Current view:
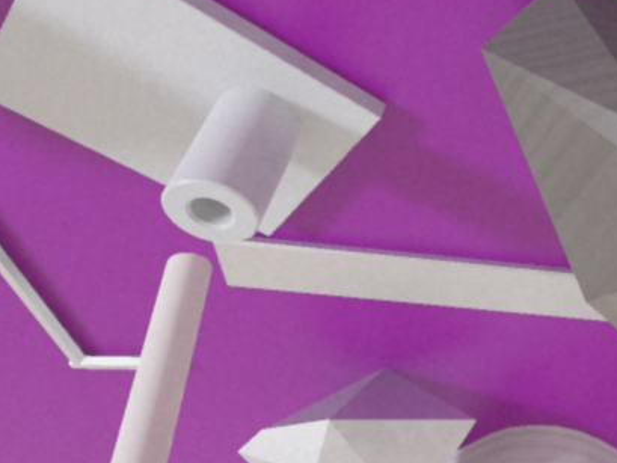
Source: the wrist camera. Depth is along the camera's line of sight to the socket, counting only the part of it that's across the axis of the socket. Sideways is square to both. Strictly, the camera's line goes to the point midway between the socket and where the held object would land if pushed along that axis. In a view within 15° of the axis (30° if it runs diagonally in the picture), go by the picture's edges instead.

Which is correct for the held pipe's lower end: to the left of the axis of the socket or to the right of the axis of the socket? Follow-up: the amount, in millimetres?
0.9 mm right
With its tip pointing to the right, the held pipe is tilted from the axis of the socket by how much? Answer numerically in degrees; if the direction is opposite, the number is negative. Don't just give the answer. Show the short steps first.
Tip at (189, 266)
30 mm back along its center line: (144, 441)
If it were straight, that would be at (96, 445)
The difference has a component of 41.5 px to the right
At about 8.55 px/mm, that's 41.5 / 8.55 = 4.9 mm
Its tail end leans asin(4.9 / 30) = 9° that way, so its tip points to the left
Final answer: -9
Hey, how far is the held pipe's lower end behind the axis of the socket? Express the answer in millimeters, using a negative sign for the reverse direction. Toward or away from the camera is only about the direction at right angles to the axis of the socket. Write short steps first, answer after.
Tip at (189, 266), socket at (210, 213)
Gap along the axis ≈ 12.5 mm
Pushed straight in, it lands at (220, 206)
Its miss has a component of 10.2 px toward the viewer
Scale that way ≈ 3.83 px/mm
Offset = 10.2 / 3.83 = 2.7 mm
Final answer: -2.7
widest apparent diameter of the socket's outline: 45 px
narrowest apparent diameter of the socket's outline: 25 px
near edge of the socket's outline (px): (216, 202)
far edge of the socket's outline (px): (204, 224)
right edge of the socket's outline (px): (230, 221)
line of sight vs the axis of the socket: 53°
